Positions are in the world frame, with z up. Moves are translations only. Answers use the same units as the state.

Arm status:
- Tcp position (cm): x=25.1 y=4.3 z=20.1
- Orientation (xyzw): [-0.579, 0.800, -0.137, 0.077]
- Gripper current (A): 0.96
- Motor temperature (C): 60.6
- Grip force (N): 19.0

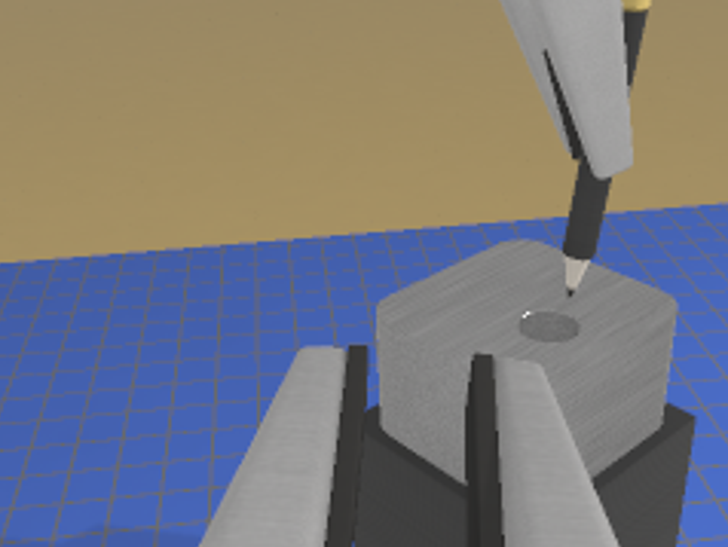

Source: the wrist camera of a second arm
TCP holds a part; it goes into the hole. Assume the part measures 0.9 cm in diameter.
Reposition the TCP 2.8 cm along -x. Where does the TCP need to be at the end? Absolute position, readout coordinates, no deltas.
x=22.3 y=4.3 z=20.1
